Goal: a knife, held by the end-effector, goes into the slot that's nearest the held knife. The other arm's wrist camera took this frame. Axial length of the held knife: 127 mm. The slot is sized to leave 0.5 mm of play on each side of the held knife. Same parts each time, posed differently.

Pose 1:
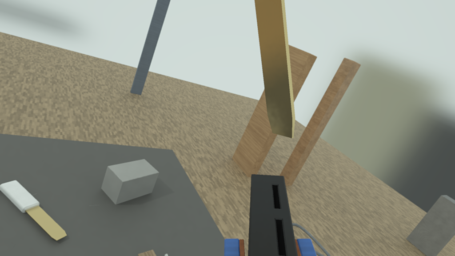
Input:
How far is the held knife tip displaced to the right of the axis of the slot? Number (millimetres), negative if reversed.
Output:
0.5
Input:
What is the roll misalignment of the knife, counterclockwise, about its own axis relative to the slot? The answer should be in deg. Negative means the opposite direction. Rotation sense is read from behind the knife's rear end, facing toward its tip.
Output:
32
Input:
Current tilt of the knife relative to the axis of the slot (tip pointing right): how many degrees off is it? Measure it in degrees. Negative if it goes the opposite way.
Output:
10

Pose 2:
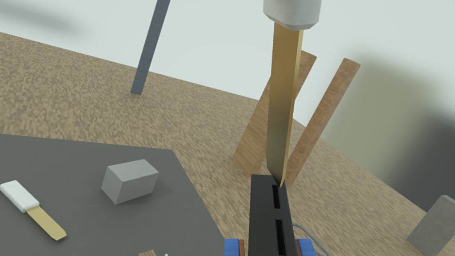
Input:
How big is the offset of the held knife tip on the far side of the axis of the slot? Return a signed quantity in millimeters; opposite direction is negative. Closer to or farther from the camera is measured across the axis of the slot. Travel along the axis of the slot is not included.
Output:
1.1
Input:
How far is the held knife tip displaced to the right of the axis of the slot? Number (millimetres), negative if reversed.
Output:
-1.8
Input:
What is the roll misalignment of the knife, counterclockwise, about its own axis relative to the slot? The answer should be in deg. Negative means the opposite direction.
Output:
22
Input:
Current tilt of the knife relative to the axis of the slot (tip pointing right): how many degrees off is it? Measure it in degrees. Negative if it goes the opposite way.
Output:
-1

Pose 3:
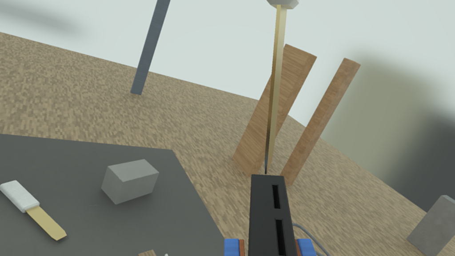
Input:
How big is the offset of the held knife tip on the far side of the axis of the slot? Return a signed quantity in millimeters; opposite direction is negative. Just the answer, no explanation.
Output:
3.0
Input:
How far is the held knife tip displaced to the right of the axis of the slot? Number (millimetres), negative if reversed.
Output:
-4.4
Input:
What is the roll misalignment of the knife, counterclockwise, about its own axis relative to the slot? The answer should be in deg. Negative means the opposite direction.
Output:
-13
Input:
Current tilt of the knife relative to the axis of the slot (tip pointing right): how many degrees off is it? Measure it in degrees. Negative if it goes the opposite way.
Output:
-1
